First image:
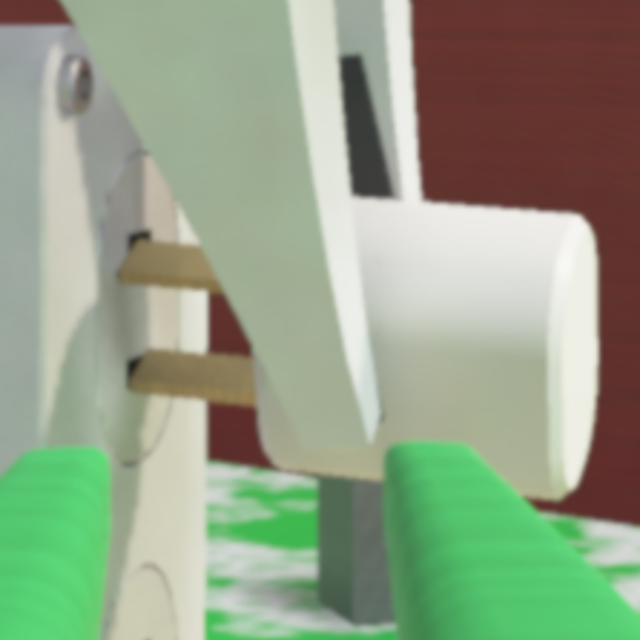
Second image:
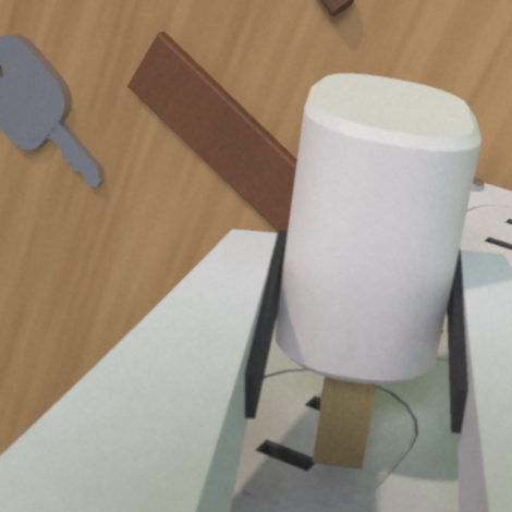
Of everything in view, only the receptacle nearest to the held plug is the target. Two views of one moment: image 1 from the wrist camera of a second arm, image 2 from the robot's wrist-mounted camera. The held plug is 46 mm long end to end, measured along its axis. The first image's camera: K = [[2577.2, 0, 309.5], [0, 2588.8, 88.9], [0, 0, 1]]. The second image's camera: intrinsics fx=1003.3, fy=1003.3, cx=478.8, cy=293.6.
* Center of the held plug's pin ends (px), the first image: (131, 316)
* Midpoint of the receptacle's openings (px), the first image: (139, 307)
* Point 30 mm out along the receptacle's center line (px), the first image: (425, 318)
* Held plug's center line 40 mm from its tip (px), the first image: (521, 353)
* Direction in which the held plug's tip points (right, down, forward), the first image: [-0.96, -0.07, 0.27]
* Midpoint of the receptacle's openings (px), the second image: (311, 431)
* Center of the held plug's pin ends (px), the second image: (339, 437)
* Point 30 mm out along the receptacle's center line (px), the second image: (337, 228)
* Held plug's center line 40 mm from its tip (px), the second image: (387, 150)
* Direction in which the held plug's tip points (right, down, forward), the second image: [-0.20, 0.90, 0.39]
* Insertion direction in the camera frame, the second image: [-0.18, 0.88, 0.44]
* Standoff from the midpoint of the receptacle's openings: 1 mm
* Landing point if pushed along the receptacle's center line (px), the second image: (339, 440)
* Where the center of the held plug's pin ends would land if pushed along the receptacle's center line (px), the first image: (126, 315)

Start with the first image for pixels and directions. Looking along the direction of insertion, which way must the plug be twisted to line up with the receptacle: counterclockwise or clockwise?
clockwise

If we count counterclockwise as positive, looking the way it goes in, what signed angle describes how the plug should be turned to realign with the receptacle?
-25°

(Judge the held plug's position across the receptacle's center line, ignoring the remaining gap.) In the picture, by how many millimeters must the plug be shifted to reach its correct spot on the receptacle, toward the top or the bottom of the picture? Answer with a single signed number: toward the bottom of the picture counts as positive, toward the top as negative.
-1 mm

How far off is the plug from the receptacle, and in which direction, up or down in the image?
1 mm down

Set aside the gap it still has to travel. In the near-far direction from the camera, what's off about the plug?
It's too near the camera.

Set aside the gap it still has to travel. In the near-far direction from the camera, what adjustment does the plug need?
Move it farther from the camera.

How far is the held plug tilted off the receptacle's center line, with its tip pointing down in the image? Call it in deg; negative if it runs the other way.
-3

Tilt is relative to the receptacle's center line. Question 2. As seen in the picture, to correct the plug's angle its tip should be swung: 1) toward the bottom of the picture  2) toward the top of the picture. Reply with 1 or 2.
1

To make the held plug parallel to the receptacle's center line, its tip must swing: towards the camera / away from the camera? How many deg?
0°

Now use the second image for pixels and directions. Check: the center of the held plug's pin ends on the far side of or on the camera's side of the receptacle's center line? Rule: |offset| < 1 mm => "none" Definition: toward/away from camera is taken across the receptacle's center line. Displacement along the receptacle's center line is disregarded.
Camera's side

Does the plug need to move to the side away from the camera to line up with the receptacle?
Yes
